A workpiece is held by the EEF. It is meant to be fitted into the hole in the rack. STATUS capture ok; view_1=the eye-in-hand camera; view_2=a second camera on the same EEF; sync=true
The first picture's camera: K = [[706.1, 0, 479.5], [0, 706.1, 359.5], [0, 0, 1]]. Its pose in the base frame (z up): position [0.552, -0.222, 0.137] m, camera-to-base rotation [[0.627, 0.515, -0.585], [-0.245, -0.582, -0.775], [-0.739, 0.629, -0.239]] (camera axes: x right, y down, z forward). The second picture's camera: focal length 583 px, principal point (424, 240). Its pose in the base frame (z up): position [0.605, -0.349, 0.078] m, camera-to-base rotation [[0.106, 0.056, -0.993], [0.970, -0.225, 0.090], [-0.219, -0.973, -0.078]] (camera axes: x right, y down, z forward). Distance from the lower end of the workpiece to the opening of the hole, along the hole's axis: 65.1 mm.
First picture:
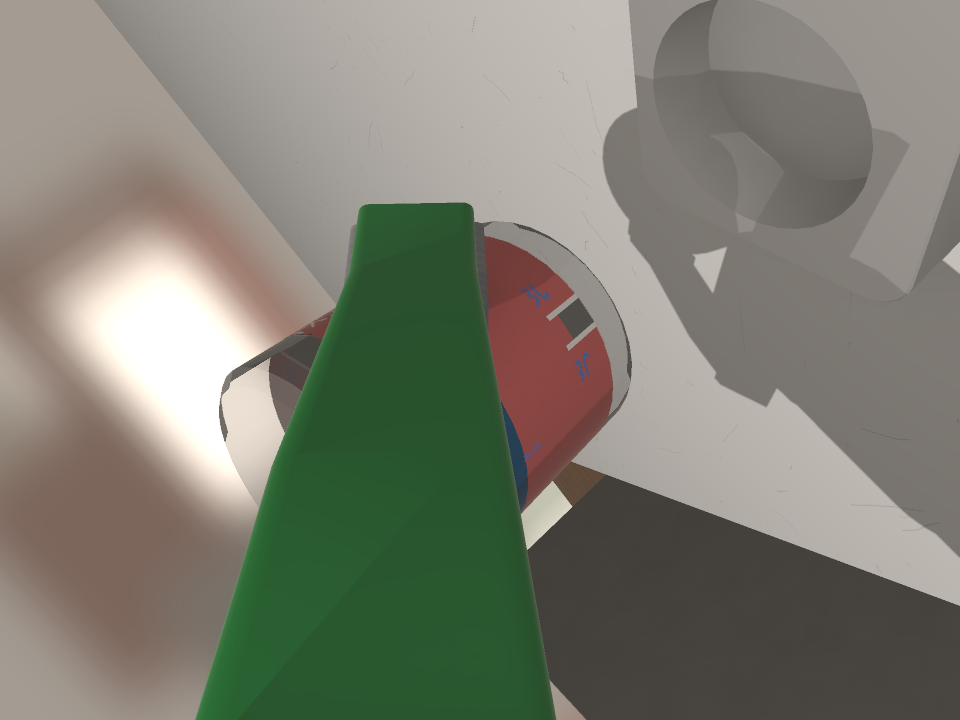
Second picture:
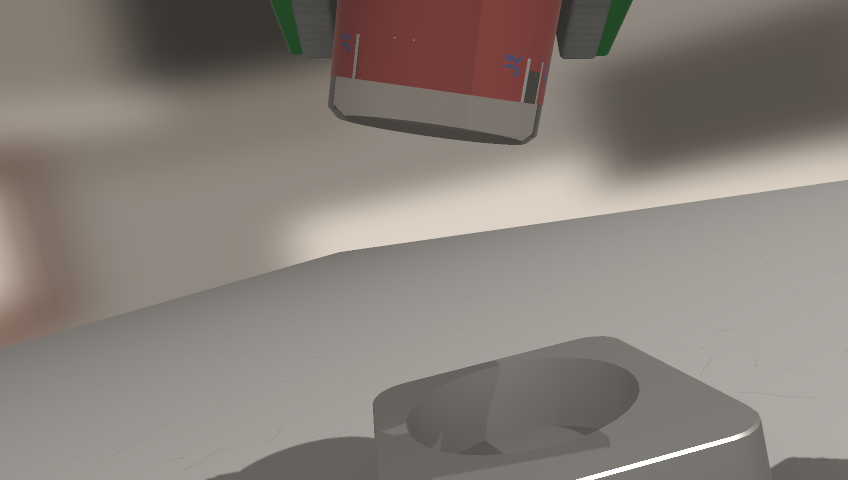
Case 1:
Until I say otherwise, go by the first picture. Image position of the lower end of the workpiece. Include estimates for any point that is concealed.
(532, 328)
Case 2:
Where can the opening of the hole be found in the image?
(750, 123)
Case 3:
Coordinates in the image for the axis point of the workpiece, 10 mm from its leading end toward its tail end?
(501, 352)
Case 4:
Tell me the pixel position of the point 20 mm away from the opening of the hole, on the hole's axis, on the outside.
(687, 177)
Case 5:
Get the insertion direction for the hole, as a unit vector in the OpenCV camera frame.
[0.74, -0.63, 0.24]
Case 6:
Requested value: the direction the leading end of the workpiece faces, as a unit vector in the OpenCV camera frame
[0.63, -0.50, 0.60]
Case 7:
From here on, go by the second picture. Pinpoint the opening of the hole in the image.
(518, 398)
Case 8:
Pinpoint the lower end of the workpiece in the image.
(431, 129)
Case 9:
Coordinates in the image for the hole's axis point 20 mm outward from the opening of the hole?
(500, 315)
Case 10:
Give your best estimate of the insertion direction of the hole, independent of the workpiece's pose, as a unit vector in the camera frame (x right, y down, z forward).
[0.22, 0.97, 0.08]
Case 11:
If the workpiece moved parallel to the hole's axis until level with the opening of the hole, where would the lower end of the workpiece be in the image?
(491, 403)
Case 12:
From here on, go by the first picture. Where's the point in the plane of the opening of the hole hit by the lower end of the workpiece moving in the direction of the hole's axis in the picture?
(744, 146)
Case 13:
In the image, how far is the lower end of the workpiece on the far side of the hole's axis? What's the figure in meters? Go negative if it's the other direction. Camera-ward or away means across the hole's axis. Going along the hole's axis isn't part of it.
0.006
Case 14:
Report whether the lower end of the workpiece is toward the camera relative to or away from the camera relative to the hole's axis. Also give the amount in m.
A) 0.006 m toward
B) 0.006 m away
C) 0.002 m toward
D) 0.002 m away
B
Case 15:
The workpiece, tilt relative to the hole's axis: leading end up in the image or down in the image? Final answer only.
Down
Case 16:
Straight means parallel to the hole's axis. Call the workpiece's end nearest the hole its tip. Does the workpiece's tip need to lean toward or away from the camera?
It needs to lean toward the camera.
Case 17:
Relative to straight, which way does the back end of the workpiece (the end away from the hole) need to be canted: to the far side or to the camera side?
Far side
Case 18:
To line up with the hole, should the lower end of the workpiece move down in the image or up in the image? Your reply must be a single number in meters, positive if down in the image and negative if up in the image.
-0.003
